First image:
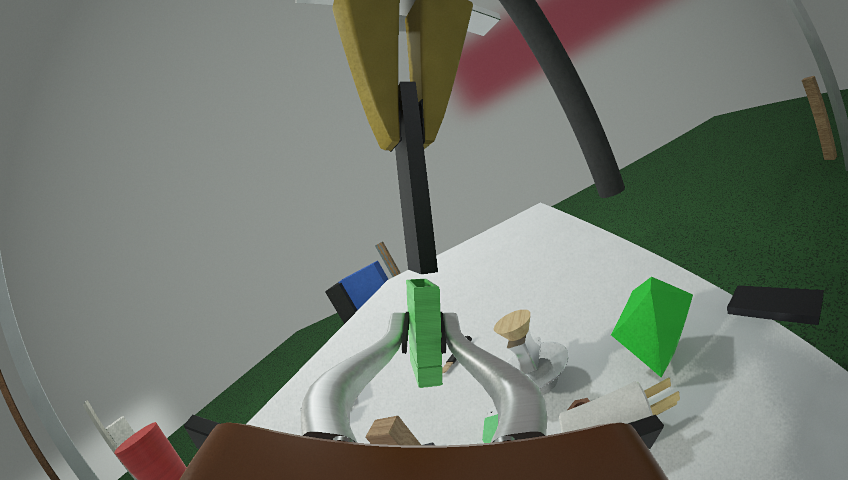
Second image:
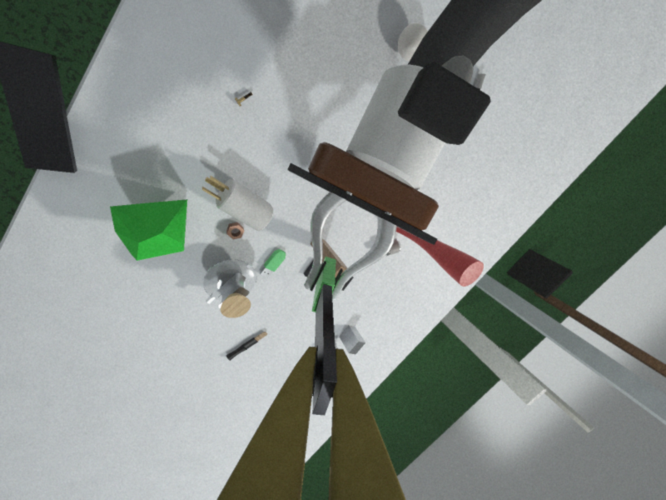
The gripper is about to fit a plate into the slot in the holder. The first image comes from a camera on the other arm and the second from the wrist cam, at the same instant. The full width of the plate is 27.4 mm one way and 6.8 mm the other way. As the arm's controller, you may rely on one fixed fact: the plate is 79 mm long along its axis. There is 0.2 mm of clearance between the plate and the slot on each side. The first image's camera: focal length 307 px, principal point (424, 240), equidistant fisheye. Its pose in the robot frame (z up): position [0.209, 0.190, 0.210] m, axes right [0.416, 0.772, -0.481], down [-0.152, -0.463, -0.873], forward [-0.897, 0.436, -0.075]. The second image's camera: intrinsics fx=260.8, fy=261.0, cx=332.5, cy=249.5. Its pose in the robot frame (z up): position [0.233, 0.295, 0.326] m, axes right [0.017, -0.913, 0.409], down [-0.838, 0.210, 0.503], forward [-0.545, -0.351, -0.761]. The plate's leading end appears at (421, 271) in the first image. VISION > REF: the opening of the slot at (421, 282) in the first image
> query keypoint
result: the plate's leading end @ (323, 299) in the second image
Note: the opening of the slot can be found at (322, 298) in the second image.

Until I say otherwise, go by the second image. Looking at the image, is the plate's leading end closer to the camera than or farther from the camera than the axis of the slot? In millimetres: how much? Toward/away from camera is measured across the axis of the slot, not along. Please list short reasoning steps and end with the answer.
The second image: tip at (323, 299), slot at (322, 298)
The first image: tip at (421, 271), slot at (421, 282)
Let g be the gap along the axis, d the offset away from the second image's camera, and s the offset to the right in the second image
s ≈ 0.7 mm
In the second image it looks 0.4 mm out along the axis: 0.6 g + 0.8 d = 0.4
In the first image it looks 4.8 mm out along the axis: 0.99 g + 0.12 d - 0.04 s = 4.8
Solving: g = 5.3 mm, d = -3.5 mm
Final answer: 3.5 mm closer
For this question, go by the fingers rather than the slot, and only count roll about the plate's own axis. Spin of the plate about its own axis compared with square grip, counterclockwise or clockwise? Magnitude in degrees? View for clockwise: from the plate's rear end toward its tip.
9 deg clockwise
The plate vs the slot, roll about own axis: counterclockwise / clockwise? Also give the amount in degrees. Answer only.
4 deg counterclockwise
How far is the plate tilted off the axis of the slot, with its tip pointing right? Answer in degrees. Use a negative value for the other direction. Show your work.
Tip at (323, 299)
50 mm back along its center line: (323, 352)
If it were straight, that would be at (318, 350)
The difference has a component of 5.9 px right
At about 1.67 px/mm, that's 5.9 / 1.67 = 3.5 mm
Its rear end leans asin(3.5 / 50) = 4° that way, so its tip points left
Final answer: -4
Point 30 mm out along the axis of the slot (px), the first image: (418, 213)
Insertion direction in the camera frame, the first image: [0.04, 1.00, -0.02]
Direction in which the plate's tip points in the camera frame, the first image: [0.11, 0.99, -0.01]
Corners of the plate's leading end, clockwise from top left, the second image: (323, 284), (331, 285), (324, 313), (315, 312)
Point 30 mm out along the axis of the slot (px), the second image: (319, 325)
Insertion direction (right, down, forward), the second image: [0.03, -0.44, 0.90]
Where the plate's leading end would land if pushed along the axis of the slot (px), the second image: (324, 295)
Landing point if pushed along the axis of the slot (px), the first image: (422, 283)
